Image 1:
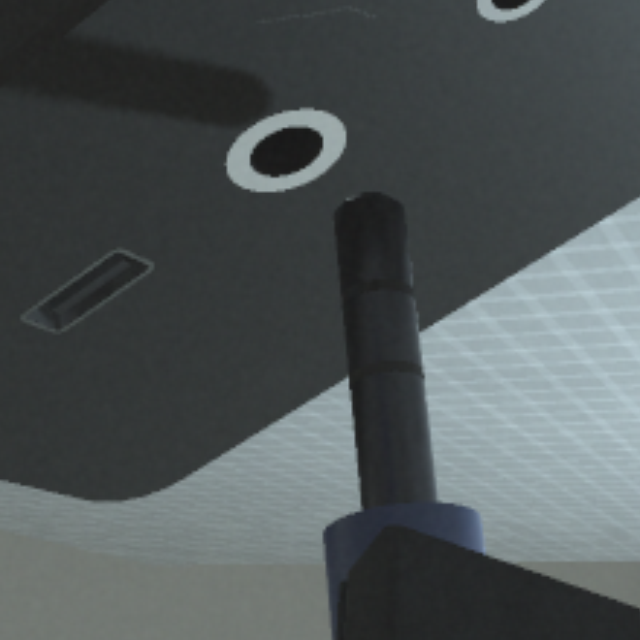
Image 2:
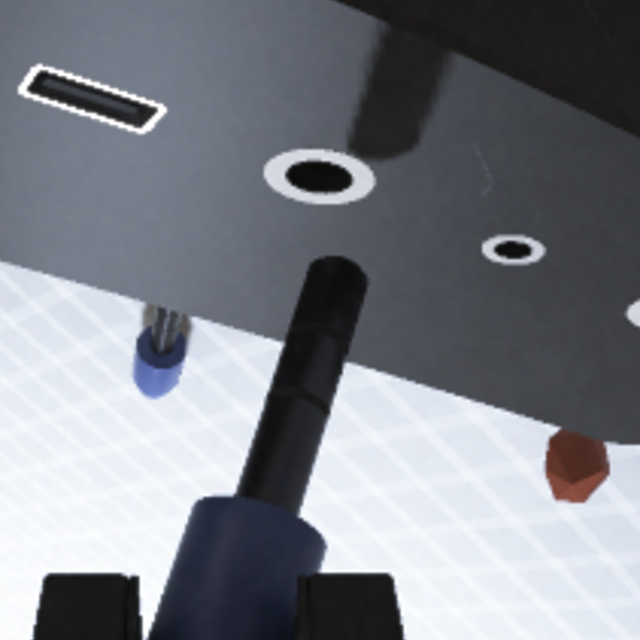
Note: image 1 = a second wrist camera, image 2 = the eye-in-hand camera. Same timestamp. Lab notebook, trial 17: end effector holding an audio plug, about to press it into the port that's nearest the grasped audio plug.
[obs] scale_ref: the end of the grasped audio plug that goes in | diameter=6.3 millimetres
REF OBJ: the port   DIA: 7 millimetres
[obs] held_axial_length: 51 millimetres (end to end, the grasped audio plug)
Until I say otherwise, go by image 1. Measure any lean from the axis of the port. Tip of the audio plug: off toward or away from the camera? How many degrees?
Toward, 2°

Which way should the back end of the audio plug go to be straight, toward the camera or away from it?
Toward the camera, by 2°.

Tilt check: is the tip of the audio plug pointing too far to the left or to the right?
right

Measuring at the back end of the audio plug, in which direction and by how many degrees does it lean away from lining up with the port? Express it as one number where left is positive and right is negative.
+14°

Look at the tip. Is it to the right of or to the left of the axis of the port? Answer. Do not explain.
Right

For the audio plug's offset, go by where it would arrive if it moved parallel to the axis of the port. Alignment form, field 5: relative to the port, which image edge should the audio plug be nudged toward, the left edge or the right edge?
Left edge
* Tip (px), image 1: [368, 204]
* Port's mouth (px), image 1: [286, 151]
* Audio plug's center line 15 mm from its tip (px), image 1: [384, 359]
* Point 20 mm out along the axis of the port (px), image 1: [356, 335]
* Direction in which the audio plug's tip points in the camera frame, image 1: [-0.11, -0.94, 0.33]
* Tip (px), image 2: [340, 268]
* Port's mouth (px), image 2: [319, 177]
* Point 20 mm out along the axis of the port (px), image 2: [301, 359]
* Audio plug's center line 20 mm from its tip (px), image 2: [288, 436]
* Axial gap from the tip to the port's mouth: 8.1 mm
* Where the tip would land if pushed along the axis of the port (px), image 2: [346, 199]
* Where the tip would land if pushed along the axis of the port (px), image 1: [339, 133]
